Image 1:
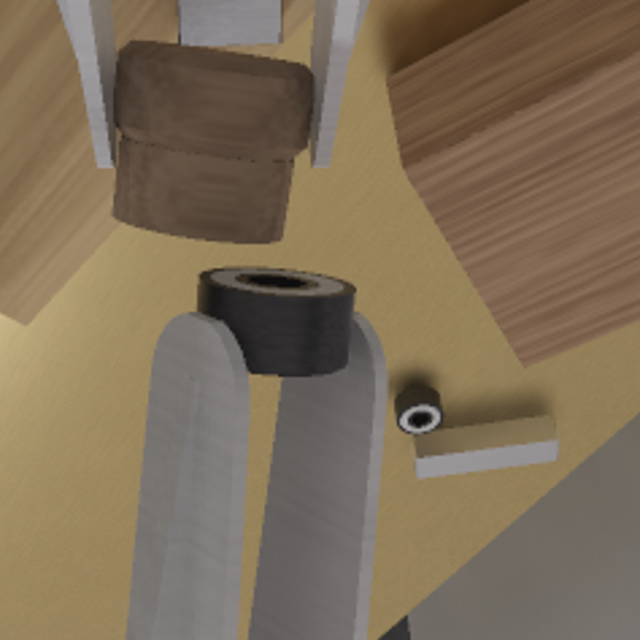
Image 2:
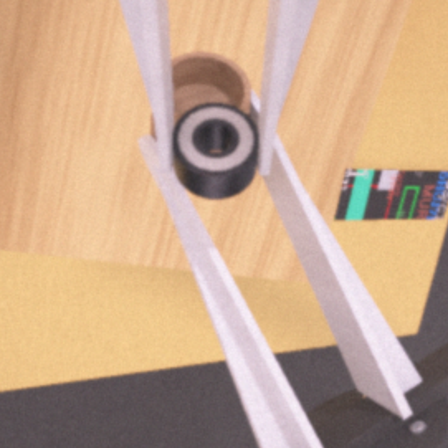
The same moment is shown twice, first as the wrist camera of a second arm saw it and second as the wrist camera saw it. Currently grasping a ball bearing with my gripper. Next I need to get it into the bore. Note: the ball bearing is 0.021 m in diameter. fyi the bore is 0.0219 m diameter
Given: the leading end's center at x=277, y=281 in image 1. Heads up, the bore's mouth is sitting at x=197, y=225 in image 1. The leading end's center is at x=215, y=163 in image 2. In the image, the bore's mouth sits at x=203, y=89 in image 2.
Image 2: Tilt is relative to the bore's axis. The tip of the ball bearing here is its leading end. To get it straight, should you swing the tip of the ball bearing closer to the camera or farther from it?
closer
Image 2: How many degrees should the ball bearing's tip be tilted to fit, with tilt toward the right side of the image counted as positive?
-2°
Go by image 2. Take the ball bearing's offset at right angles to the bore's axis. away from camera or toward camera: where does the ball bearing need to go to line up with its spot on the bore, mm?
away from camera, 25 mm
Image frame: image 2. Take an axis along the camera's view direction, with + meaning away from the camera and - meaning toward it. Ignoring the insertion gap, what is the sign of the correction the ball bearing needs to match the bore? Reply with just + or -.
+
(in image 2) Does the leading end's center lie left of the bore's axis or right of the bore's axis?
Right
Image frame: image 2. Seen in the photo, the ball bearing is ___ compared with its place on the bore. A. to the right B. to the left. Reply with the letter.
A
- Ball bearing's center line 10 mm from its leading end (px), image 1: x=270, y=355
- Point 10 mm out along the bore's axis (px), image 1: x=189, y=293
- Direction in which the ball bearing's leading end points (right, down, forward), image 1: [0.07, -0.92, -0.38]
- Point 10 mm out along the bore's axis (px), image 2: x=205, y=60
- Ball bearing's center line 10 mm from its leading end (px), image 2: x=215, y=138
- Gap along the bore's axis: 2 mm
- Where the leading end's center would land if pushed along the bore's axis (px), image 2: x=214, y=169
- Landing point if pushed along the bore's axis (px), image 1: x=280, y=263
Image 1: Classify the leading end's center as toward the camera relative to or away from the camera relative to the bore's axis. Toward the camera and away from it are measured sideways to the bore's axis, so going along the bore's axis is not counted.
Toward
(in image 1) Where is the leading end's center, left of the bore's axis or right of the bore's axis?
Right
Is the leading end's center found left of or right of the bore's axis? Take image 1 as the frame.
Right
